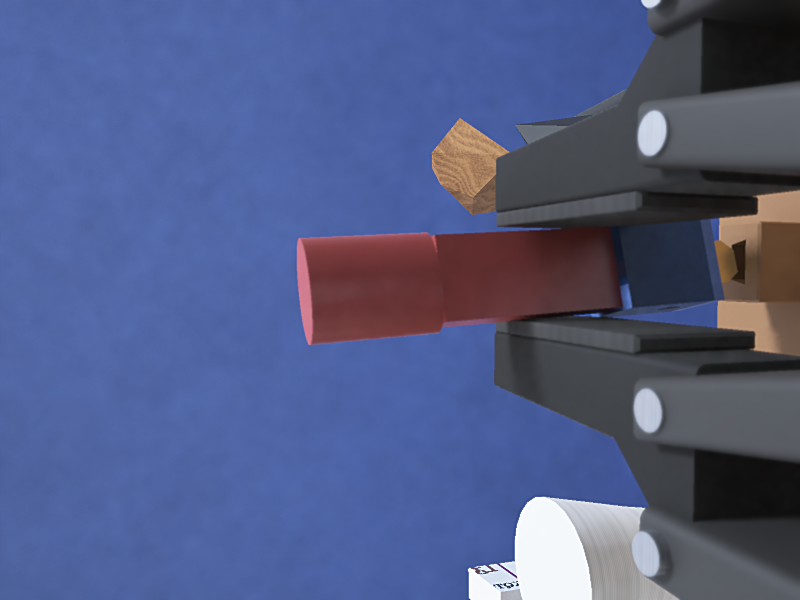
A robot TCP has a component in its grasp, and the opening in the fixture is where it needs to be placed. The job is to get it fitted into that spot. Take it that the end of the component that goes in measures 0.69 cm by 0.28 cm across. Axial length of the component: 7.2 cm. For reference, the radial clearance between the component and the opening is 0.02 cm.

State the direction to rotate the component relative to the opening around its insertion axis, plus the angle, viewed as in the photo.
clockwise, 11.9°
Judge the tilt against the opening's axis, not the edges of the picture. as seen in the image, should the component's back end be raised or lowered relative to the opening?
it should be raised.
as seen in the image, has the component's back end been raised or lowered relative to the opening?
it's been lowered.
